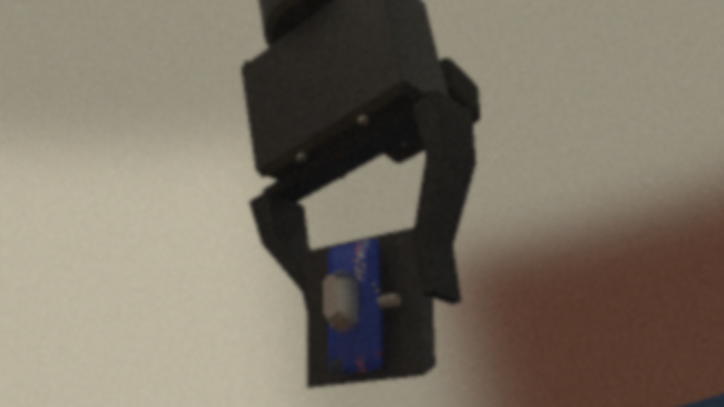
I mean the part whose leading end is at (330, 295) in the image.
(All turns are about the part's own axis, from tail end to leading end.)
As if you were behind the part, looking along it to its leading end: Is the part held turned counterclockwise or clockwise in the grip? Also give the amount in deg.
Counterclockwise, 11°
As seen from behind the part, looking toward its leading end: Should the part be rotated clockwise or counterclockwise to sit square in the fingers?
Clockwise
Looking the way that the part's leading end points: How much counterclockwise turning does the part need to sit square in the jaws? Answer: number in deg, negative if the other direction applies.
-11
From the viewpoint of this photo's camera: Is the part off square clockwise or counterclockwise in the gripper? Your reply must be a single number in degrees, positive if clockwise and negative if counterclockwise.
11
